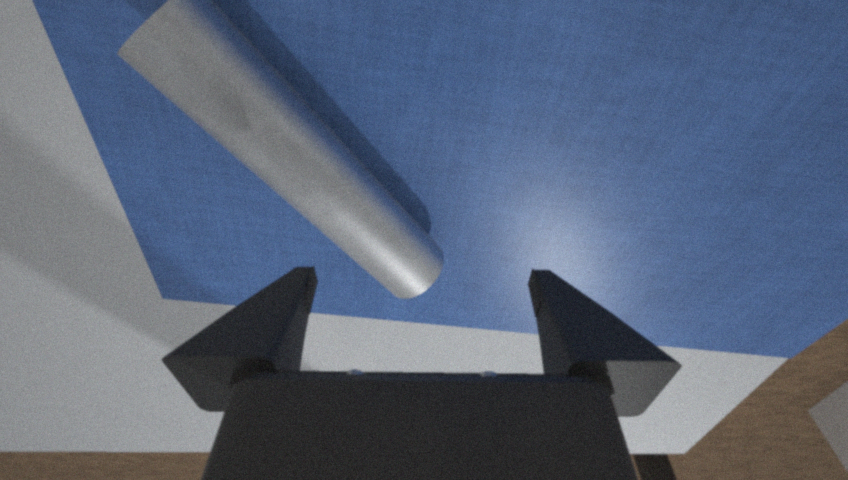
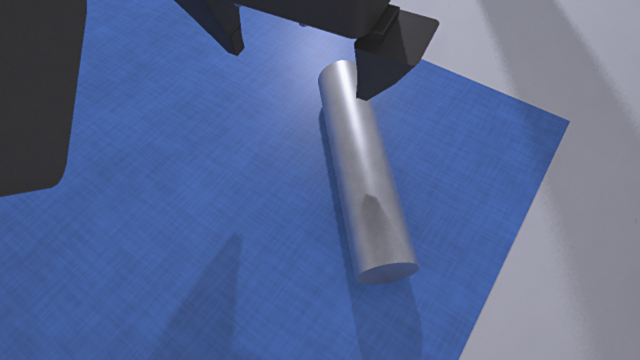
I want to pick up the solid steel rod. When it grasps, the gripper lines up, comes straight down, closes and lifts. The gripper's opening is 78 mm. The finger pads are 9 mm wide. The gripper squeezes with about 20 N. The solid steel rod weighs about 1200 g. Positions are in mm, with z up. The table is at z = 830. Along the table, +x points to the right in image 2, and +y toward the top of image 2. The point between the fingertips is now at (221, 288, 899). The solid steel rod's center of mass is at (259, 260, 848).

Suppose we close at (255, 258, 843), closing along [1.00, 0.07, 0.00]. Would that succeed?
Yes
